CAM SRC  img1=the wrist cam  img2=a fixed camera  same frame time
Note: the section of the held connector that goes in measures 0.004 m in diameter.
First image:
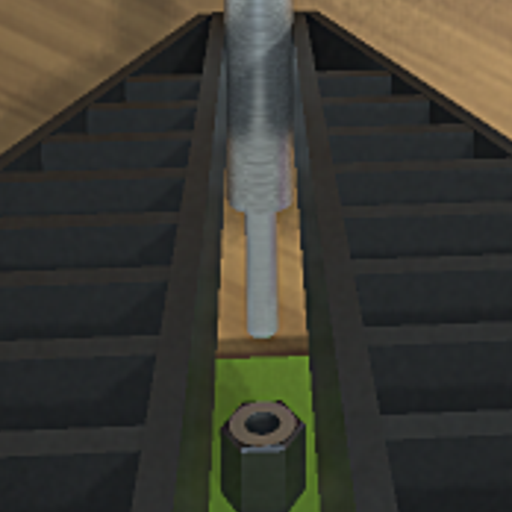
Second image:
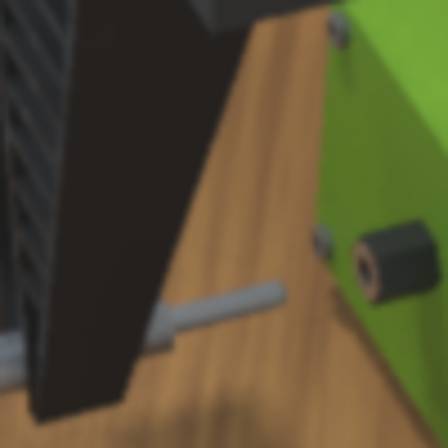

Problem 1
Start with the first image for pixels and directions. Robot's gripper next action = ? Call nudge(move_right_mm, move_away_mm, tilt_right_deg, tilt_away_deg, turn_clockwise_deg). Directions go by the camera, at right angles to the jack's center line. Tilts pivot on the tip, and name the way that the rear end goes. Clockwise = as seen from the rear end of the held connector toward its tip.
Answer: nudge(-0.1, 0.1, 0, 0, 0)
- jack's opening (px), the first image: (262, 423)
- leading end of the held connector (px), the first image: (262, 332)
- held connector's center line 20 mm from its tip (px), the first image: (260, 182)
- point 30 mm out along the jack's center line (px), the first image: (259, 202)
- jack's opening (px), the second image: (365, 271)
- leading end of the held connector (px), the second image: (282, 292)
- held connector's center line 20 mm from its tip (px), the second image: (151, 326)
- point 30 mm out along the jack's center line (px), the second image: (169, 322)
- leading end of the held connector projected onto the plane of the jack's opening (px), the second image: (365, 270)
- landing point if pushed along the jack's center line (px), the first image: (263, 423)
